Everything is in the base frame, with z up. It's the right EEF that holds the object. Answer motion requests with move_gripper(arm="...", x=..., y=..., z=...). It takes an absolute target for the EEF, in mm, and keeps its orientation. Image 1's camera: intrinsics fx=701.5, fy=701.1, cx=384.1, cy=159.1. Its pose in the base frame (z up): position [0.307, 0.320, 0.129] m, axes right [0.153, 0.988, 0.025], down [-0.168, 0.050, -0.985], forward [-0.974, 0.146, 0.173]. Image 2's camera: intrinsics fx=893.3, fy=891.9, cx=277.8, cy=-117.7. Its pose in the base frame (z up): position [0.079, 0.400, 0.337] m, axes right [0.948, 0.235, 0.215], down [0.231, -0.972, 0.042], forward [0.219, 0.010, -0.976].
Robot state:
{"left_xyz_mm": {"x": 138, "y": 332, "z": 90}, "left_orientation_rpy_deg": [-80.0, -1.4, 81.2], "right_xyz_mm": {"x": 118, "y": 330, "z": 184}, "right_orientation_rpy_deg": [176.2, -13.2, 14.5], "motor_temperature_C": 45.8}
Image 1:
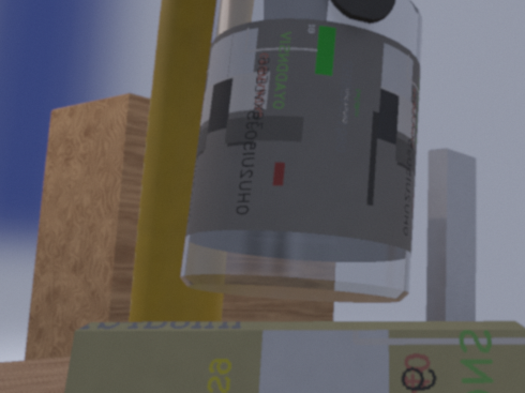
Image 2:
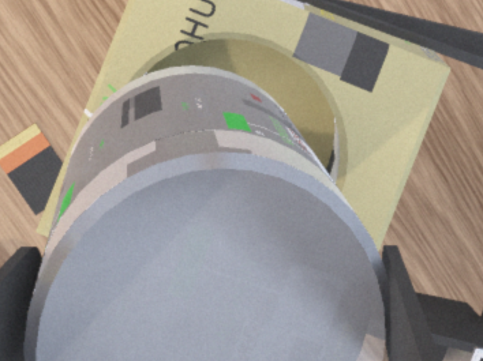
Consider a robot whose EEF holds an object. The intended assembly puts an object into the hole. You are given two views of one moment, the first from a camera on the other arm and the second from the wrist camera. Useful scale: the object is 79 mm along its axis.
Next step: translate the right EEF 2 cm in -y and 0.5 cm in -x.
move_gripper(arm="right", x=113, y=310, z=184)
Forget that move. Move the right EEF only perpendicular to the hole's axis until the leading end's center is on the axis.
move_gripper(arm="right", x=125, y=335, z=186)
